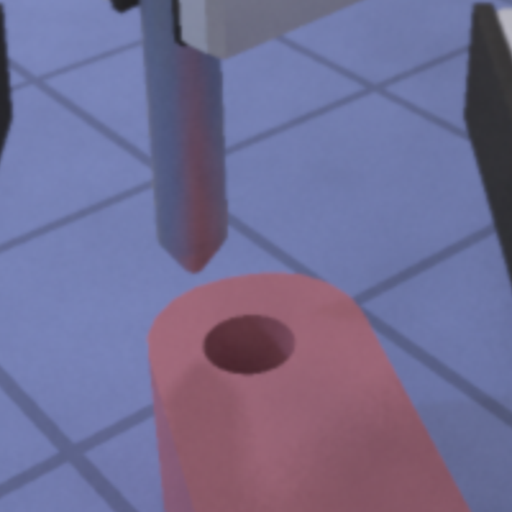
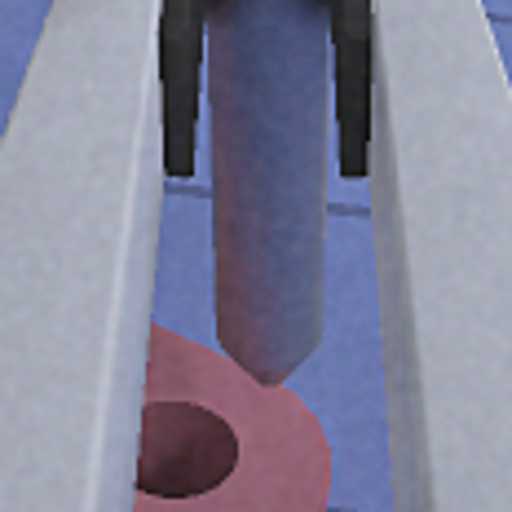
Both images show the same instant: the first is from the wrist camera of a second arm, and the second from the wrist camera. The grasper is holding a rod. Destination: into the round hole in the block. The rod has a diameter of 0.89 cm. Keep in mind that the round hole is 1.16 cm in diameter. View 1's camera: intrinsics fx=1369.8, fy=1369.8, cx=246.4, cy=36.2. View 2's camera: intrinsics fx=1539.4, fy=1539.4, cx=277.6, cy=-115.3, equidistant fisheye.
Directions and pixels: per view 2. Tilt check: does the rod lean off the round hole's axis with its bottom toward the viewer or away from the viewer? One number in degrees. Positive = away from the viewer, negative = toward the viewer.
-2

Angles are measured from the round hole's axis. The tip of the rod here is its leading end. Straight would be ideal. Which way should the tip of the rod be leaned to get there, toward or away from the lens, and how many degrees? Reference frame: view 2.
Away from the lens, 2°

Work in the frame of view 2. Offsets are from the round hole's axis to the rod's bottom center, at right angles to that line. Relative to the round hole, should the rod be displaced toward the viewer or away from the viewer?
Toward the viewer

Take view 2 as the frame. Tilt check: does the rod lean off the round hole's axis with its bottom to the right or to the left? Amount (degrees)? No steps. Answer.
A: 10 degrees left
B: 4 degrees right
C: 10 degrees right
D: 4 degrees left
B

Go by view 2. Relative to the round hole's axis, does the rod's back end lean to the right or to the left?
left
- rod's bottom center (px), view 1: (194, 266)
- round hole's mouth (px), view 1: (249, 343)
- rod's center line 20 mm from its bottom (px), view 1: (186, 134)
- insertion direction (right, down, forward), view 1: [0.05, 0.90, 0.44]
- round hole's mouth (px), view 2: (173, 448)
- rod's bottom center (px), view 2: (269, 376)
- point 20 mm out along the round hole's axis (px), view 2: (179, 284)
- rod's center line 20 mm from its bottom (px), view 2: (268, 192)
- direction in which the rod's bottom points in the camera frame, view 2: [0.00, 0.90, 0.44]
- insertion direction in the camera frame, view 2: [-0.07, 0.88, 0.47]
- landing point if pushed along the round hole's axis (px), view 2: (263, 441)
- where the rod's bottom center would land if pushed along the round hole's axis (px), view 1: (198, 321)
